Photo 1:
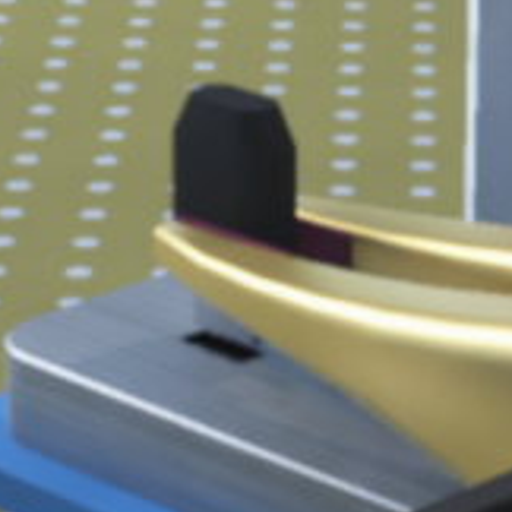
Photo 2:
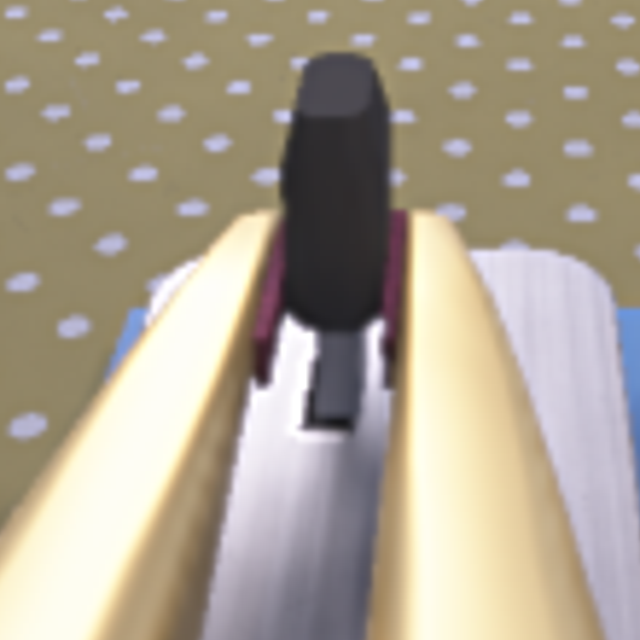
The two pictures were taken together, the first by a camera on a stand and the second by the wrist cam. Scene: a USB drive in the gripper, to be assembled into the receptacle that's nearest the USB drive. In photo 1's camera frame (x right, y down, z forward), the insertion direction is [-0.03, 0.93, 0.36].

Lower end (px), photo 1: (234, 331)
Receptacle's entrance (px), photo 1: (222, 346)
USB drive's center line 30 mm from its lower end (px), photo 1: (233, 126)
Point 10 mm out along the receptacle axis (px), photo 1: (221, 279)
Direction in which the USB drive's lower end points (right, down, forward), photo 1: [-0.03, 0.93, 0.36]
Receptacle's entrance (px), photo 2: (328, 392)
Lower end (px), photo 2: (345, 380)
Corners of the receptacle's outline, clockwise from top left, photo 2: (310, 354), (357, 354), (347, 433), (296, 433)
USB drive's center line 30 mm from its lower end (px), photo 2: (336, 122)
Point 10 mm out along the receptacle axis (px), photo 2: (324, 310)
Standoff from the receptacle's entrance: 1.9 mm
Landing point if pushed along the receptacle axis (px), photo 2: (345, 395)
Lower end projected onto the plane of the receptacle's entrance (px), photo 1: (234, 343)
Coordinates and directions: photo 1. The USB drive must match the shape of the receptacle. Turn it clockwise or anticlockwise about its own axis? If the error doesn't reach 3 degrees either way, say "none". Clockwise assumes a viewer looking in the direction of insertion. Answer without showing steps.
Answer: none
